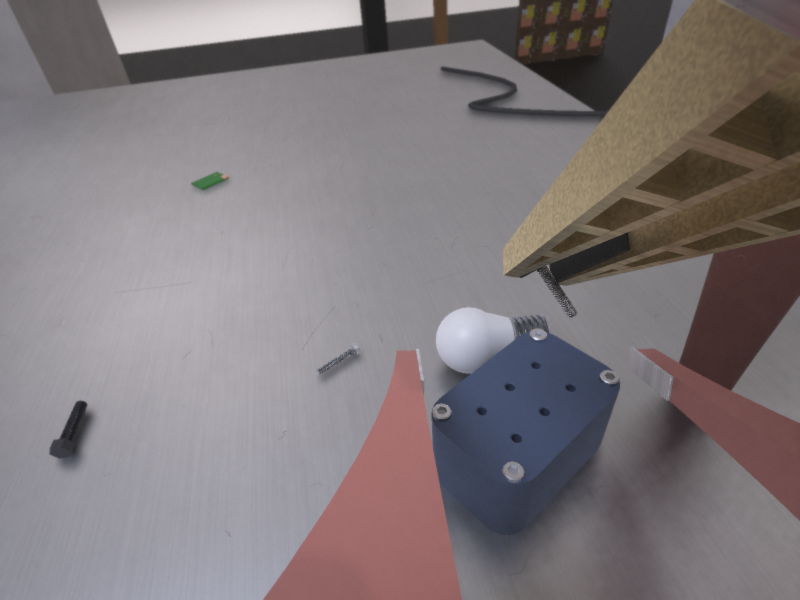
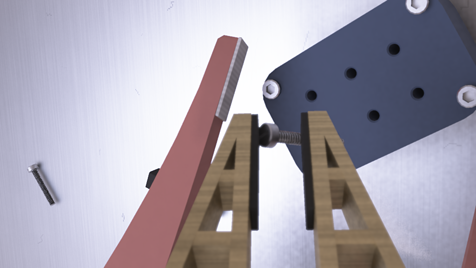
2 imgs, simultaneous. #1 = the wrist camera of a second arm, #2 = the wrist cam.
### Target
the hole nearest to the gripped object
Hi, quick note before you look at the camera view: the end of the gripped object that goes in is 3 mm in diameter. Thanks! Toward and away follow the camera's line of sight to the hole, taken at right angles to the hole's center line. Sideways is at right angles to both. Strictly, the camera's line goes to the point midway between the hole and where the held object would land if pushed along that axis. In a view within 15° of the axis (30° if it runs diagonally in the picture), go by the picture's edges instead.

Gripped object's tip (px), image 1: (572, 314)
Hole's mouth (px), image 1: (545, 411)
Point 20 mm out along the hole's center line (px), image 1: (553, 372)
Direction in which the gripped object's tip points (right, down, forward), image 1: [0.60, 0.68, 0.43]
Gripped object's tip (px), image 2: (340, 143)
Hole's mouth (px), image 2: (373, 115)
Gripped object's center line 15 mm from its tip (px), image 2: (292, 138)
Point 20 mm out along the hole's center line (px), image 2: (357, 126)
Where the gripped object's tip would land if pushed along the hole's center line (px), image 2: (381, 116)
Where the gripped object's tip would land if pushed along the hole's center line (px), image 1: (552, 410)

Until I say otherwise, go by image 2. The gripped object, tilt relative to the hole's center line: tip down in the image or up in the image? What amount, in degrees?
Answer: 12° down

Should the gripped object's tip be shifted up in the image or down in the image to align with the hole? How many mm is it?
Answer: 0.2 mm up

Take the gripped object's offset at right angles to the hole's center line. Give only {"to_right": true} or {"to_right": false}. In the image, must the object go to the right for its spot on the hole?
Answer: {"to_right": false}
